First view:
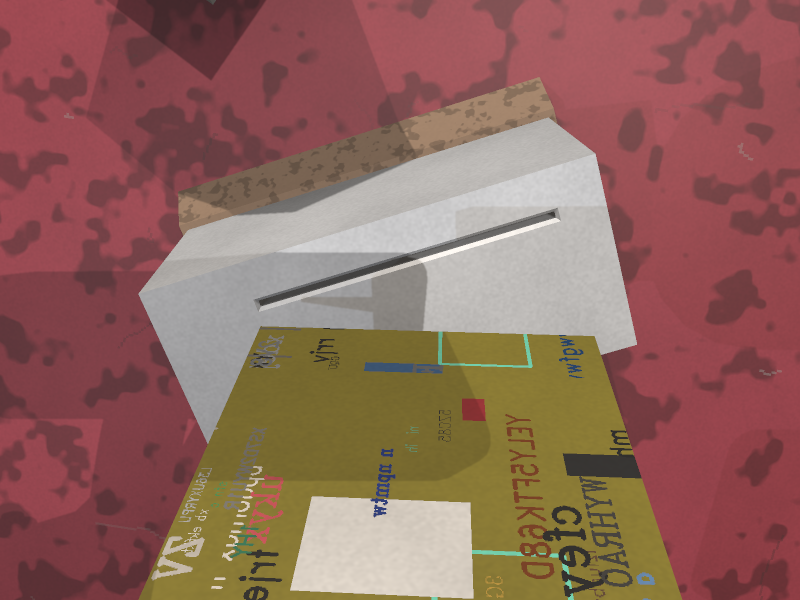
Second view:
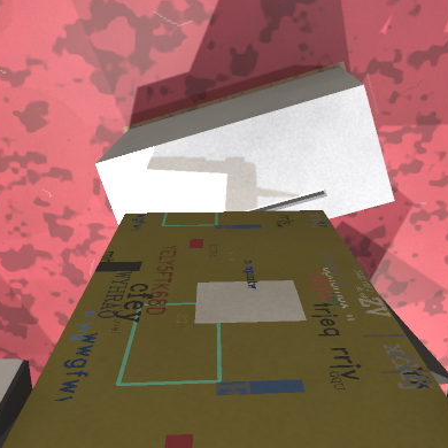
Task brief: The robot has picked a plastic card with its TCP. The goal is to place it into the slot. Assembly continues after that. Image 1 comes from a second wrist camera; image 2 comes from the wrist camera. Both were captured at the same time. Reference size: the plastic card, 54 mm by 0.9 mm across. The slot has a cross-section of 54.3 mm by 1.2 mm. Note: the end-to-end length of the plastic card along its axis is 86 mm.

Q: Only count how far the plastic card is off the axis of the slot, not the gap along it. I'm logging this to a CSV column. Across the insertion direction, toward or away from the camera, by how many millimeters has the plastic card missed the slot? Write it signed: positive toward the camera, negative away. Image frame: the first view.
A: -8

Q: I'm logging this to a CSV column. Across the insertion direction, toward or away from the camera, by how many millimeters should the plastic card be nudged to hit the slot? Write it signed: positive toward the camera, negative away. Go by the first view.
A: 8

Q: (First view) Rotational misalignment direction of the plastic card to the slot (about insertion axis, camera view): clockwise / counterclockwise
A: clockwise

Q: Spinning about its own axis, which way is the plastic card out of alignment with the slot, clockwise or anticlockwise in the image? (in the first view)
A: It's out clockwise.

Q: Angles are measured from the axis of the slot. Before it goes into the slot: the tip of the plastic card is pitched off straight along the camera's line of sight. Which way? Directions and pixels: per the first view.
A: Toward the lens

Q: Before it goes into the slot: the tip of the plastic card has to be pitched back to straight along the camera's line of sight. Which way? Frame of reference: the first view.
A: Away from the lens

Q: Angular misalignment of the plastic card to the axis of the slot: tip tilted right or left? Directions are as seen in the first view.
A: right

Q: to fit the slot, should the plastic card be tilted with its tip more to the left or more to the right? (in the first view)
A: left
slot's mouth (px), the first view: (405, 260)
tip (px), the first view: (425, 332)
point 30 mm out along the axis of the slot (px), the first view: (411, 329)
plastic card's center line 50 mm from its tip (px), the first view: (413, 559)
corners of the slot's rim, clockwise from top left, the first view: (263, 300), (548, 214), (550, 220), (266, 306)
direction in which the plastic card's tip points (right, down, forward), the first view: [0.06, -0.45, 0.89]
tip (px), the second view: (225, 212)
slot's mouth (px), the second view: (237, 217)
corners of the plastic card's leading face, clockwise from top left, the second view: (130, 212), (317, 209), (317, 213), (130, 216)
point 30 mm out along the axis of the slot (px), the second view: (233, 268)
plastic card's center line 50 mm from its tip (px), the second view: (231, 308)
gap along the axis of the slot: 14 mm
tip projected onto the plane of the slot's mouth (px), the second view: (227, 193)
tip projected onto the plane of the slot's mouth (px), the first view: (421, 301)

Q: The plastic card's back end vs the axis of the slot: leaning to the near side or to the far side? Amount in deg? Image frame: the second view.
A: near side, 6°

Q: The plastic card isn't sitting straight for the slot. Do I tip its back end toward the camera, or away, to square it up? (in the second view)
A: Away

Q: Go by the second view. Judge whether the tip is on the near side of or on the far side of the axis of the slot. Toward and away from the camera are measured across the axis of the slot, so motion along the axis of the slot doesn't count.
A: near side

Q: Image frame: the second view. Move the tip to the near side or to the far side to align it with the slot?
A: far side
